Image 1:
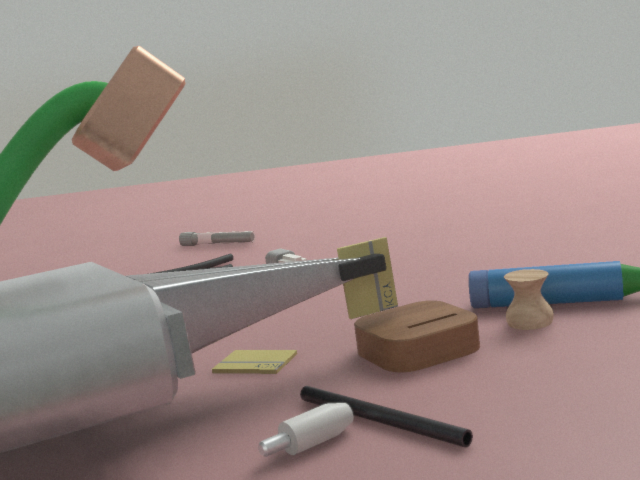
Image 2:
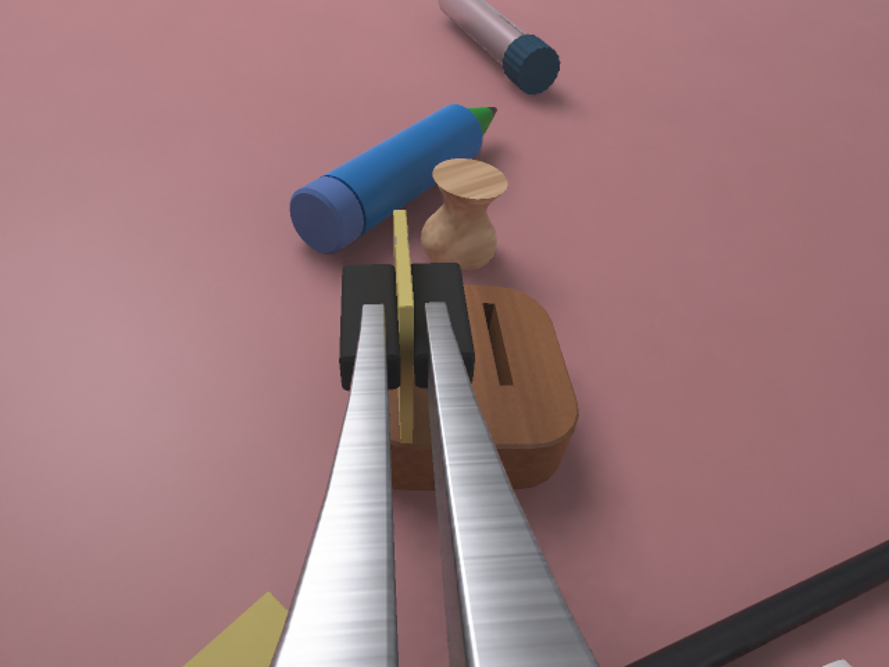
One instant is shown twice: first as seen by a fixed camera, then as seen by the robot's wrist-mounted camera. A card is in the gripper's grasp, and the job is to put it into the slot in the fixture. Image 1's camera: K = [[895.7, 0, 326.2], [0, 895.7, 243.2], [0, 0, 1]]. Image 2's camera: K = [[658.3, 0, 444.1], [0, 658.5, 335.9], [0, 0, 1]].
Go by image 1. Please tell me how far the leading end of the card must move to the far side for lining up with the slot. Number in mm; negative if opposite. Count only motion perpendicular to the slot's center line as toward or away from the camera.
-10.7
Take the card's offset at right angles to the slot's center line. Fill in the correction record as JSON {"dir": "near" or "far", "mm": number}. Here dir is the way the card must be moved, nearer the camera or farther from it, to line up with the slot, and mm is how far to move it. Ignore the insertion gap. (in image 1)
{"dir": "near", "mm": 10.7}
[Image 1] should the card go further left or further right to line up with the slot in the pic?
further right
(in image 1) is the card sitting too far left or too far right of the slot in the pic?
too far left
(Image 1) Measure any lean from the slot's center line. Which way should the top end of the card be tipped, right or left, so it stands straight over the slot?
It should be tipped right.
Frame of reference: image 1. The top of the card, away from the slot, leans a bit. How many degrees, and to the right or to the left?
3° to the left
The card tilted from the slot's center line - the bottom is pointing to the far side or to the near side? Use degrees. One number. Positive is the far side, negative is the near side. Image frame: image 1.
-5
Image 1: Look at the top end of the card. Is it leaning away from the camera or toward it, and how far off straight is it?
Away from the camera, 5 degrees
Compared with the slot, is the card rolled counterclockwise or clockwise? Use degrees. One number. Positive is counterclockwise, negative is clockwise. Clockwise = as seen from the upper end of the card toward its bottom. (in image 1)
-1
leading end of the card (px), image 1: (373, 312)
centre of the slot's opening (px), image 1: (432, 320)
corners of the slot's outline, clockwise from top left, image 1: (406, 326), (454, 313), (458, 314), (409, 328)
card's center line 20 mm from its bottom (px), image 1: (366, 269)
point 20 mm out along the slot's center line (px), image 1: (427, 276)
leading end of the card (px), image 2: (403, 391)
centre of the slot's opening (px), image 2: (497, 341)
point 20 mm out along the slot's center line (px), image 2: (516, 268)
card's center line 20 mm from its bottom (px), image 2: (403, 312)
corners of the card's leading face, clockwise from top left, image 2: (395, 345), (406, 345), (412, 443), (400, 444)
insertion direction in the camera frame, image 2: [-0.13, 0.71, 0.69]
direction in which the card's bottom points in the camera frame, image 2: [-0.04, 0.71, 0.70]
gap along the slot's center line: 3.2 mm
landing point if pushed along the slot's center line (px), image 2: (402, 402)
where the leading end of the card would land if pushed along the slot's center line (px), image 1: (374, 319)
